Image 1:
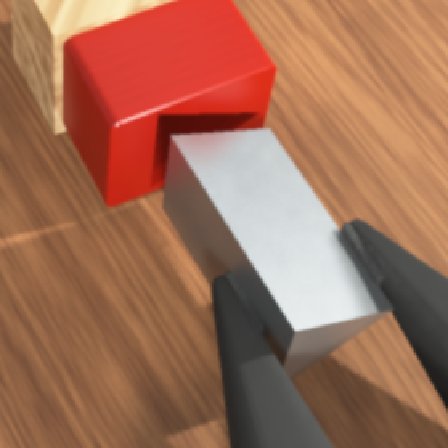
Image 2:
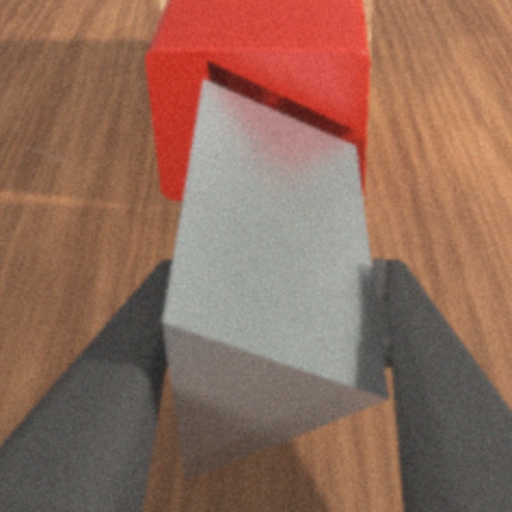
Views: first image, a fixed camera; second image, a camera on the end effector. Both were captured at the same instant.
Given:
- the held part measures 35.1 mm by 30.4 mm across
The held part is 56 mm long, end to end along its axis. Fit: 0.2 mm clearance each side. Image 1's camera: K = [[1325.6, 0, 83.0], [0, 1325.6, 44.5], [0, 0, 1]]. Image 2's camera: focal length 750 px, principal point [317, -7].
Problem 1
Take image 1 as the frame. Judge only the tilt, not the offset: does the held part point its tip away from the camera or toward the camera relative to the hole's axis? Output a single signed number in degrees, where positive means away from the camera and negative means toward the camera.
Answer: -0.8

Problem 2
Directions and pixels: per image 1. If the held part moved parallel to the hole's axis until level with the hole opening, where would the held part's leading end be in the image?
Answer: [190, 139]

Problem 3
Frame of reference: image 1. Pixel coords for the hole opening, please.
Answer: [189, 139]

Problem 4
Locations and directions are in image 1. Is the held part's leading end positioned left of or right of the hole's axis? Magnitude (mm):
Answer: Right, 0.1 mm

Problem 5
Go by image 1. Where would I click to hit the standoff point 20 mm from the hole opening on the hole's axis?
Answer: [226, 201]

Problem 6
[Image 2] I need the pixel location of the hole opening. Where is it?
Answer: [260, 130]

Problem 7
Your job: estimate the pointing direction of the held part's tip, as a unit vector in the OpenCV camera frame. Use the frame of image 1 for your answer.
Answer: [-0.45, -0.72, 0.53]

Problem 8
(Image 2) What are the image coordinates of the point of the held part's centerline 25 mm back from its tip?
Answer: [254, 239]

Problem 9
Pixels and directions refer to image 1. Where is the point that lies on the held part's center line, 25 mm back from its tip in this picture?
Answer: [252, 237]

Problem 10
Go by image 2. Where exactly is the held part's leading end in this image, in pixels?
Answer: [258, 148]

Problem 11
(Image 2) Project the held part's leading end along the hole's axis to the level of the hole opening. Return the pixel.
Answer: [260, 130]

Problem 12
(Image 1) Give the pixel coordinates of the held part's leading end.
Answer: [201, 158]
